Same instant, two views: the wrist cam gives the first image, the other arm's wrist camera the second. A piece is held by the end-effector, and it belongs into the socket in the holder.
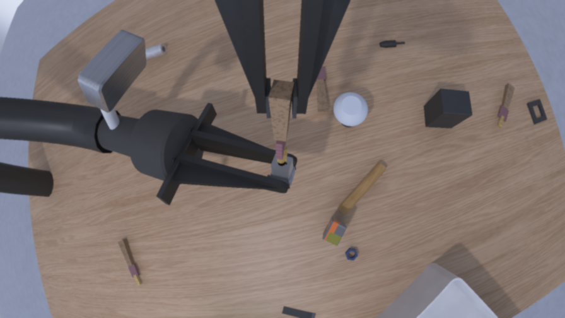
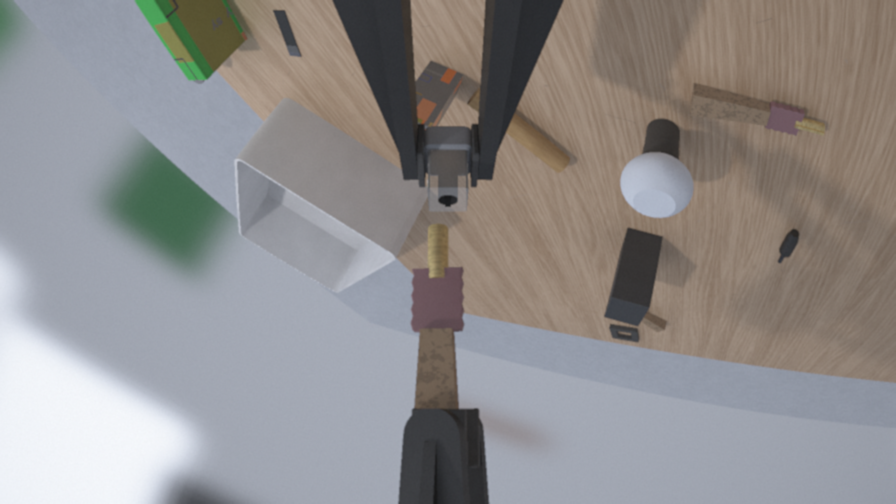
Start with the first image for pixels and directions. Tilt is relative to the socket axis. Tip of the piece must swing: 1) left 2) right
2
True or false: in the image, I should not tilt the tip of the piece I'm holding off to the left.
True
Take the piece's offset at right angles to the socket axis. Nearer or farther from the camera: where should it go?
farther
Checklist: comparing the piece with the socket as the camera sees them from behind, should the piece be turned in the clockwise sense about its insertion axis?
Yes
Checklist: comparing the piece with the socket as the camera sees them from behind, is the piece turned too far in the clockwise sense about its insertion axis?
No
